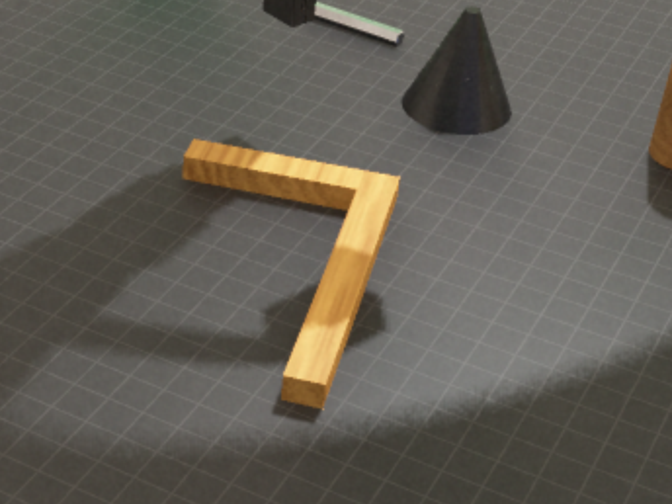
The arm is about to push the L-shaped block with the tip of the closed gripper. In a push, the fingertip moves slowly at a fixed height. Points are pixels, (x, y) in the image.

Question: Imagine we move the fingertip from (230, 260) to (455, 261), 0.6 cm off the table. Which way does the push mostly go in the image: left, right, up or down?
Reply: right

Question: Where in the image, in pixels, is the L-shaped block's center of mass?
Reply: (318, 240)

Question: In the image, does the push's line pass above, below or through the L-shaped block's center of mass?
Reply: Below it

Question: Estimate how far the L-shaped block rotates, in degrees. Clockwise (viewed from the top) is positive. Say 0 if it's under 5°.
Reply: -36
